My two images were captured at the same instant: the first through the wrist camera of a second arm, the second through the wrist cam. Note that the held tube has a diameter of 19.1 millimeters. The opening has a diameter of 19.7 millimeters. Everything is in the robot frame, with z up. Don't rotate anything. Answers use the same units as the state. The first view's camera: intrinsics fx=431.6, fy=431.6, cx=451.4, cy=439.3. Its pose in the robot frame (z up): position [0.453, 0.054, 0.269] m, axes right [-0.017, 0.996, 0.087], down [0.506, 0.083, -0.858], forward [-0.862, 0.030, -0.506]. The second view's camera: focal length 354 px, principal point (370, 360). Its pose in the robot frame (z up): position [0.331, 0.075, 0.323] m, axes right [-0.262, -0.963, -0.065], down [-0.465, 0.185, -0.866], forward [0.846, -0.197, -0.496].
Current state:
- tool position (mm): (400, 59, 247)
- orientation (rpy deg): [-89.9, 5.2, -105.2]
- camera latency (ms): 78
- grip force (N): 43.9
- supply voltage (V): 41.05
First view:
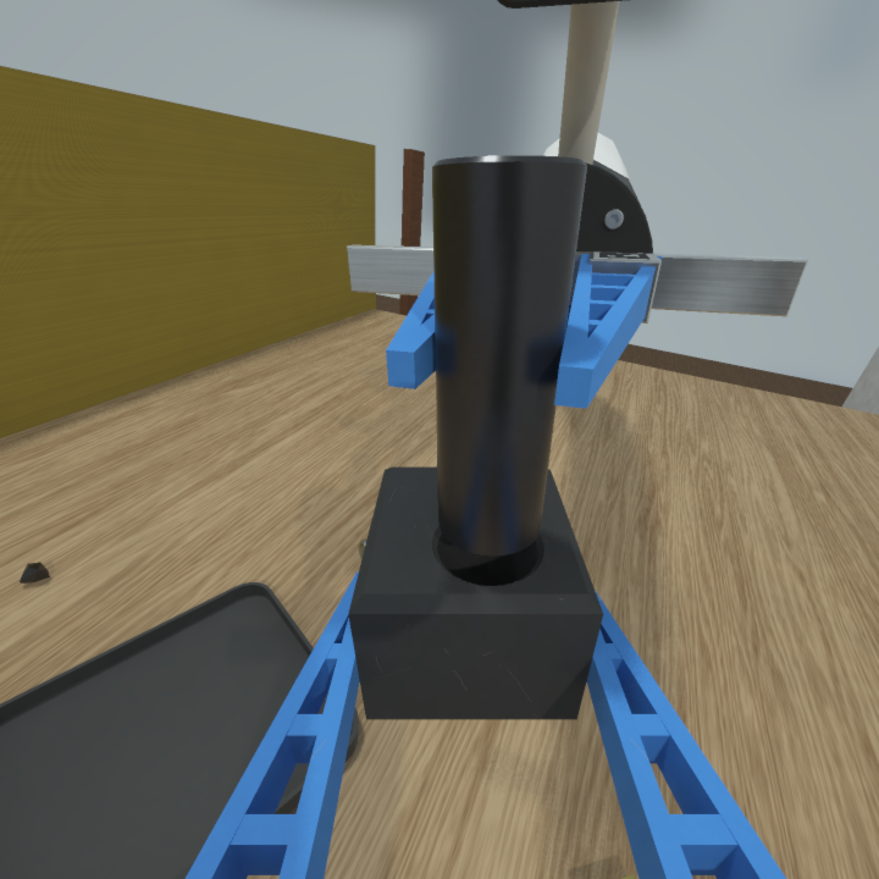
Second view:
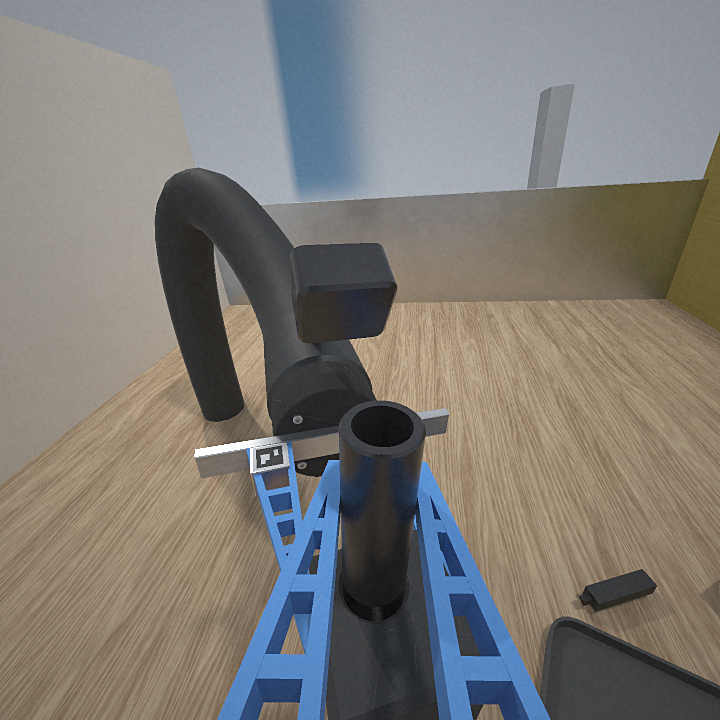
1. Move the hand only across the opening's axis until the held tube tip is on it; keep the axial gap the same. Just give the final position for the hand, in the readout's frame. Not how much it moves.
(400, 59, 247)
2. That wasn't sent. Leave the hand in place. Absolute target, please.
(400, 59, 247)
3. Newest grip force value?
43.9 N
